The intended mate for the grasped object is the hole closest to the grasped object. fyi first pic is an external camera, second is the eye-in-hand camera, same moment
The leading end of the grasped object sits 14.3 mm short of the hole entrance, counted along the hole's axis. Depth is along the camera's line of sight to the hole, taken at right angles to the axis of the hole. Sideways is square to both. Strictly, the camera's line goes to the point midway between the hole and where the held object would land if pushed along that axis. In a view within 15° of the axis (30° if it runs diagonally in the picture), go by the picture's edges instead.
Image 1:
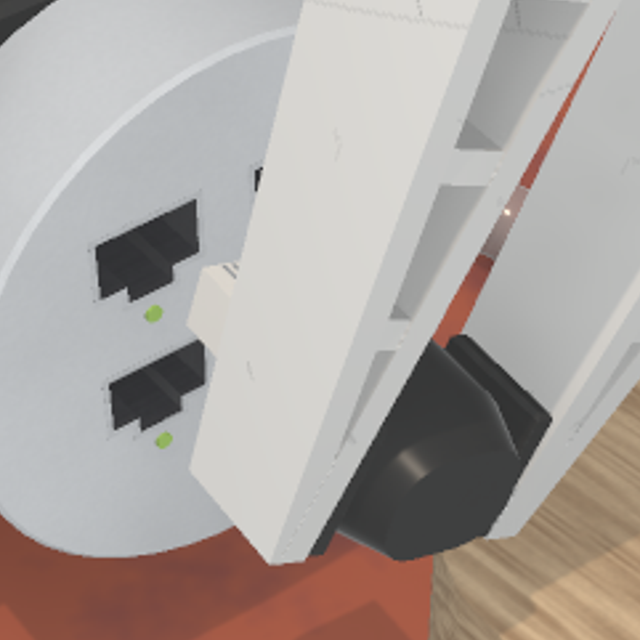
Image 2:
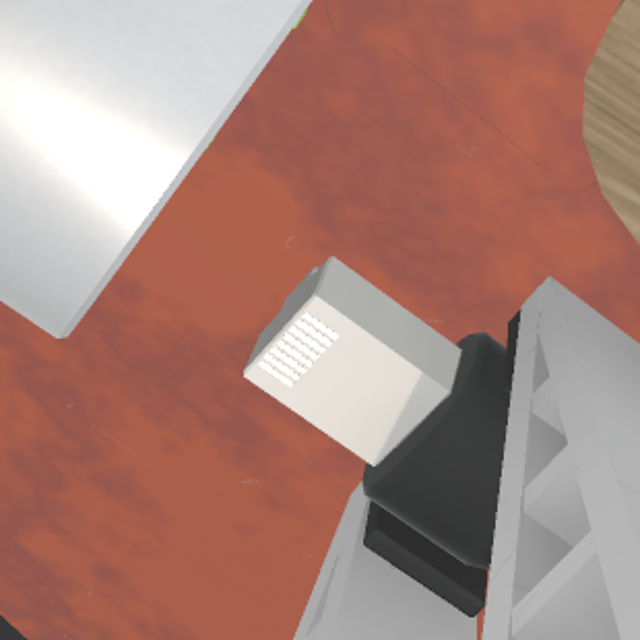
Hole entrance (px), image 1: (147, 249)
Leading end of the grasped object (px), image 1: (242, 285)
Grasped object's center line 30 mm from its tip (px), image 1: (430, 482)
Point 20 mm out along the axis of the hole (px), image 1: (264, 357)
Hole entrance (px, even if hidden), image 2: (165, 199)
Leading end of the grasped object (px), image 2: (286, 314)
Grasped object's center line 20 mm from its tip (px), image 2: (462, 440)
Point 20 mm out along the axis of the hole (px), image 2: (348, 328)
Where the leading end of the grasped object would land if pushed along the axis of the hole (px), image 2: (151, 219)
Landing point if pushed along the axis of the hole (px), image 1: (159, 211)
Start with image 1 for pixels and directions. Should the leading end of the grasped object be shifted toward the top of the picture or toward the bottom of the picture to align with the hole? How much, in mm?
Down, 4 mm
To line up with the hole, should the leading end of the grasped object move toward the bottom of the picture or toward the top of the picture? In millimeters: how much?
Down, 4 mm
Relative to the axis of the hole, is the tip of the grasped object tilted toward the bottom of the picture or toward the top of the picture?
Up
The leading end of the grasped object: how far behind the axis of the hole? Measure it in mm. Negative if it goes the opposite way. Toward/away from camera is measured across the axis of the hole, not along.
-3
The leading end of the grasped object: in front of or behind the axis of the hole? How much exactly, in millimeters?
In front, 3 mm
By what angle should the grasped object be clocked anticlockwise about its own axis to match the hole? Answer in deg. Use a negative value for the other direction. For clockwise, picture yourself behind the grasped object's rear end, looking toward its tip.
17
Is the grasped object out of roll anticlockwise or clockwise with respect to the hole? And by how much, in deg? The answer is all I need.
Clockwise, 17°
